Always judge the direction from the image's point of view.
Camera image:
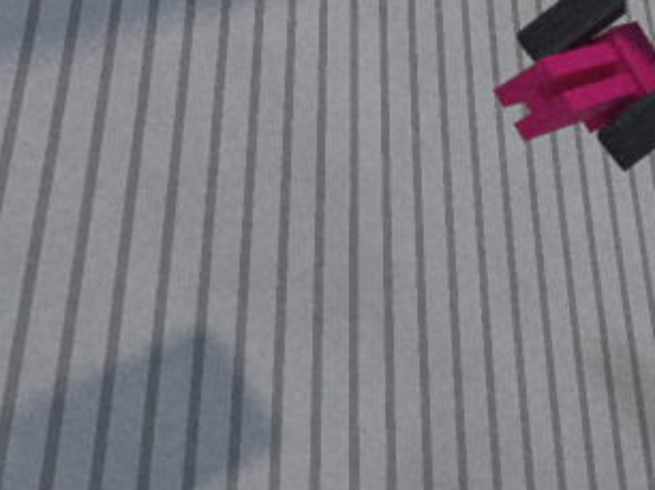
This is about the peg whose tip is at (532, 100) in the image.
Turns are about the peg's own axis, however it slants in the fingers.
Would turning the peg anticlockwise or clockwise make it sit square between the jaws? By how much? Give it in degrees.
anticlockwise, 8.1°
